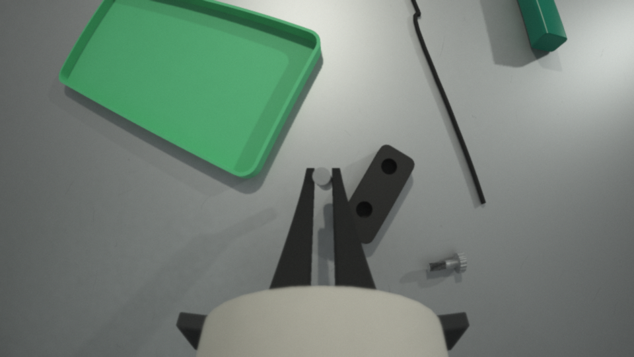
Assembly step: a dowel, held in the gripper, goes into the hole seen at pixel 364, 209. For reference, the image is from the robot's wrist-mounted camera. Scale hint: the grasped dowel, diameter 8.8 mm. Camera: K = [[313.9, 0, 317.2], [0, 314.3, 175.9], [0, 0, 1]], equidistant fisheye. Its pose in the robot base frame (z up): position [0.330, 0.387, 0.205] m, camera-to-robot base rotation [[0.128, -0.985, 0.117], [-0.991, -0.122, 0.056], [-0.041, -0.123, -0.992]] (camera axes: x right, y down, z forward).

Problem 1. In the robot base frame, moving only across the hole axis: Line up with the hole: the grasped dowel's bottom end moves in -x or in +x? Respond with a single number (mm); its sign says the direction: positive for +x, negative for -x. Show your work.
Move right ≈ 23.4 mm, along [0.13, -0.99, 0.00]
Move down in the image ≈ 15.7 mm, along [-0.99, -0.13, 0.00]
x: 23.4 × 0.13 + 15.7 × -0.99 = -12.5 mm
=> -12.5
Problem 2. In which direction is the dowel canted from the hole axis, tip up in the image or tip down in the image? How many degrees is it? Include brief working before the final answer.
Tip at (325, 183)
30 mm back along its center line: (322, 177)
If it were straight, that would be at (325, 177)
The difference has a component of 0.2 px down in the image
At about 1.99 px/mm, that's 0.2 / 1.99 = 0.1 mm
Its tail end leans asin(0.1 / 30) = 0° that way
=> 0°
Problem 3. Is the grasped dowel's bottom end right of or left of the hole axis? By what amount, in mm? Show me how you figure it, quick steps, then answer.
Tip at (325, 183), hole at (364, 209)
Gap along the axis ≈ 6.8 mm
Pushed straight in, it lands at (326, 184)
Its miss has a component of 38.1 px left
Scale that way ≈ 1.63 px/mm
Offset = 38.1 / 1.63 = 23.4 mm
=> 23.4 mm left
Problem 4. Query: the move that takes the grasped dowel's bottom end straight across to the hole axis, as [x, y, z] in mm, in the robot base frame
[-12.6, -25.2, 0.0]
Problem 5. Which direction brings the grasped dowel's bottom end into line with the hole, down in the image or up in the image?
Down
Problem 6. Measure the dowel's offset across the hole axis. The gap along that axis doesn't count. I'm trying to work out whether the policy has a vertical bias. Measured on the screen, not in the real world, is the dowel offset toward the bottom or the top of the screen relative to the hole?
Top
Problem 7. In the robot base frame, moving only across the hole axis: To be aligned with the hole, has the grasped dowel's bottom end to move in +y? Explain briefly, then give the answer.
Move right ≈ 23.4 mm, along [0.13, -0.99, 0.00]
Move down in the image ≈ 15.7 mm, along [-0.99, -0.13, 0.00]
y: 23.4 × -0.99 + 15.7 × -0.13 = -25.2 mm
=> No
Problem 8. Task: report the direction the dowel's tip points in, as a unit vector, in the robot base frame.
[0.01, -0.05, -1.00]
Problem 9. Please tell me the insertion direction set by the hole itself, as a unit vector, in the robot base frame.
[0.00, 0.00, -1.00]
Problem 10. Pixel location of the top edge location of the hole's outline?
(364, 201)
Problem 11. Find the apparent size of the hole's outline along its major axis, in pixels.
17
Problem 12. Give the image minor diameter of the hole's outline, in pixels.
17
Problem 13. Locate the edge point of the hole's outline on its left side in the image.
(356, 209)
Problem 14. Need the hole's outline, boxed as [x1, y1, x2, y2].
[356, 201, 372, 217]
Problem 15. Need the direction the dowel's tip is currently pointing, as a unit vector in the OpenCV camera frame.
[0.09, 0.12, 0.99]
